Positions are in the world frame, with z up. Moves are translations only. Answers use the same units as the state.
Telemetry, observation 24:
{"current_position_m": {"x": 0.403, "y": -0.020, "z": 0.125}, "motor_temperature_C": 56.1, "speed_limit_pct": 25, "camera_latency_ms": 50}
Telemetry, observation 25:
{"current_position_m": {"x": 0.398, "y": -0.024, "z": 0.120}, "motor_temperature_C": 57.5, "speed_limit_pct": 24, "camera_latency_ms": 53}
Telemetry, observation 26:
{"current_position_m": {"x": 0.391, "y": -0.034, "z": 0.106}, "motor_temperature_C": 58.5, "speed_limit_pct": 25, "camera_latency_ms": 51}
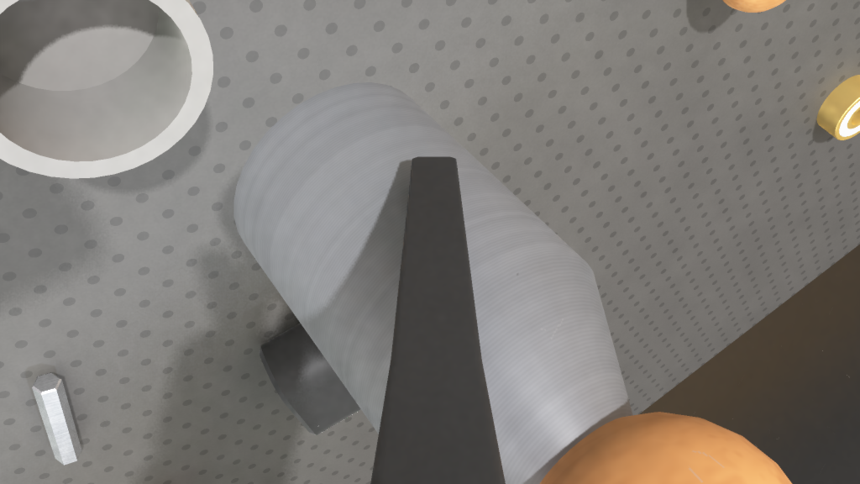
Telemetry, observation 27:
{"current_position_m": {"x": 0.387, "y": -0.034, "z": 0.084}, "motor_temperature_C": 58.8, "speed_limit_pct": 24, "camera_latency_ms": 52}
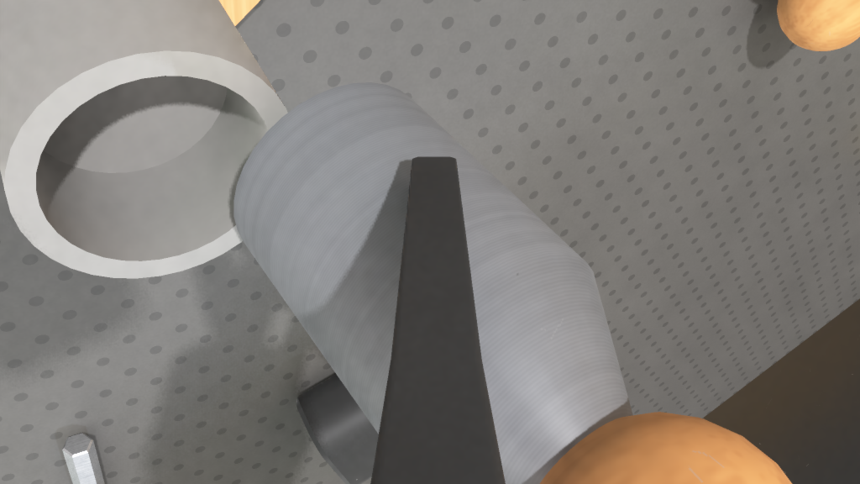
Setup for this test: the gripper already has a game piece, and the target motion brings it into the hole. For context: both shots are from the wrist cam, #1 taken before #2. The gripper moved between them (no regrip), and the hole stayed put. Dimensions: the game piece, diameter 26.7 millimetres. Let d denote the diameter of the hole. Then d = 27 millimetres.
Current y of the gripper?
-0.034
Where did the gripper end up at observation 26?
{"x": 0.391, "y": -0.034, "z": 0.106}
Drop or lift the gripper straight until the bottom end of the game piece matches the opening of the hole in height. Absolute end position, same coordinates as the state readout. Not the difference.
{"x": 0.387, "y": -0.034, "z": 0.077}
